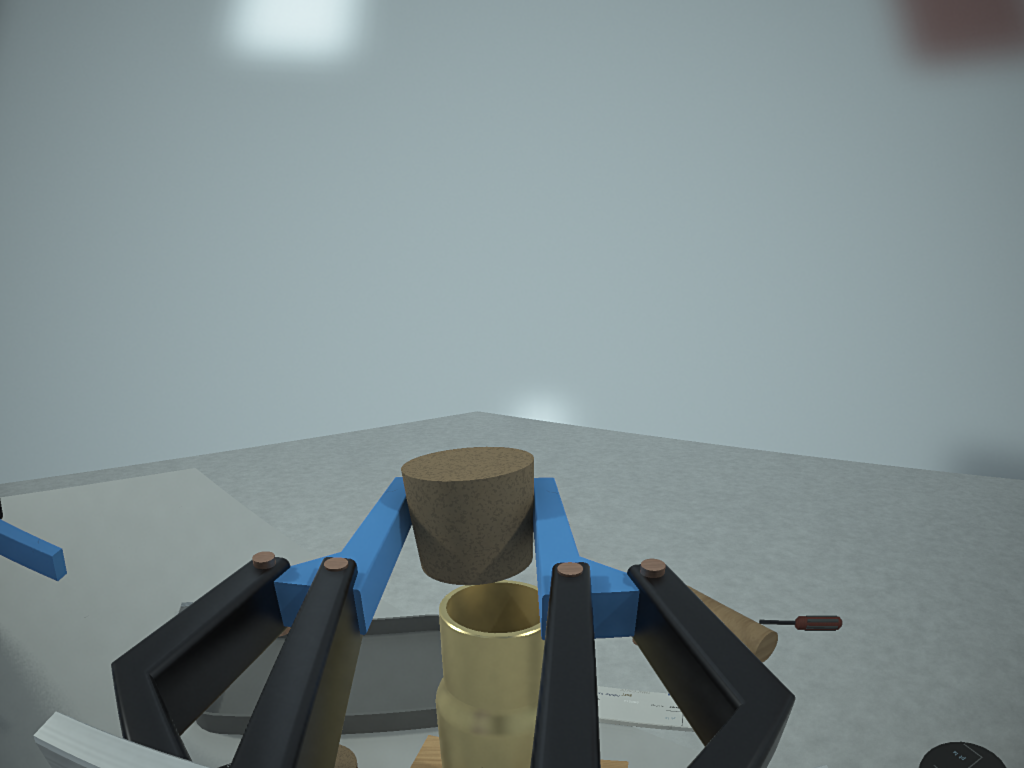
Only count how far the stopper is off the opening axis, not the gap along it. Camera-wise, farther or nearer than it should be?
Nearer

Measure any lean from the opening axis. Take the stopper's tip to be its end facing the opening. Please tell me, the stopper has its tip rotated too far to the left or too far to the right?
Too far to the right.

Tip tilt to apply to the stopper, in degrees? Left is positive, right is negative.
+4°

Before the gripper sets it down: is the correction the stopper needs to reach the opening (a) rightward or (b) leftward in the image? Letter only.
a

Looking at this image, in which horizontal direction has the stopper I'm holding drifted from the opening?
To the left.
